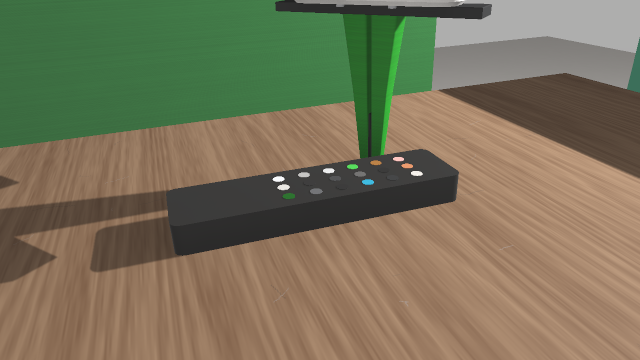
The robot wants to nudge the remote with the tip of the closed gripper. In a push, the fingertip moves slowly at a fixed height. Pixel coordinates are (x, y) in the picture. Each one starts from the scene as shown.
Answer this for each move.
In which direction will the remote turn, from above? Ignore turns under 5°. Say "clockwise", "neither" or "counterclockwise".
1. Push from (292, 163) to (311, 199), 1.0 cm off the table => counterclockwise
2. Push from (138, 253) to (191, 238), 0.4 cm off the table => neither
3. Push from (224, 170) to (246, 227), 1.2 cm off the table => counterclockwise
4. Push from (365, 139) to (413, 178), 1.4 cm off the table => clockwise
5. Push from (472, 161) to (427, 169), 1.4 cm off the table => neither
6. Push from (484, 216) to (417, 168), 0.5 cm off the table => counterclockwise
